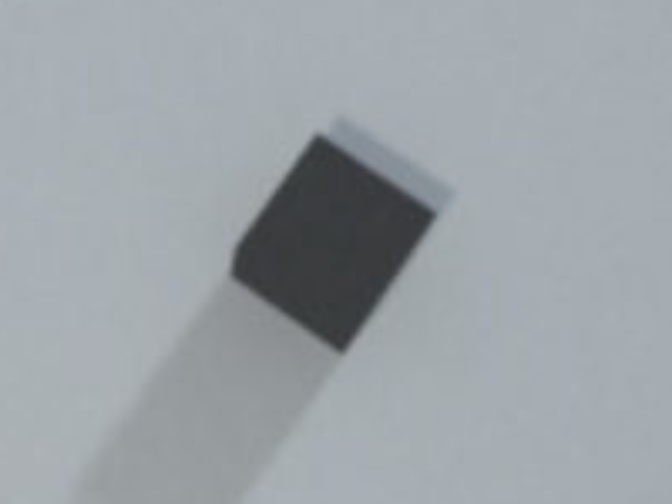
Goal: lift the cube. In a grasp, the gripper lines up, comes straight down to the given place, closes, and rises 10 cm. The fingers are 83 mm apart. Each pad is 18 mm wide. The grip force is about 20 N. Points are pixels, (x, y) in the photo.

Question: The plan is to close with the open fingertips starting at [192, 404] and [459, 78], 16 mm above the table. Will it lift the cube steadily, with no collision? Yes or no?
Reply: Yes
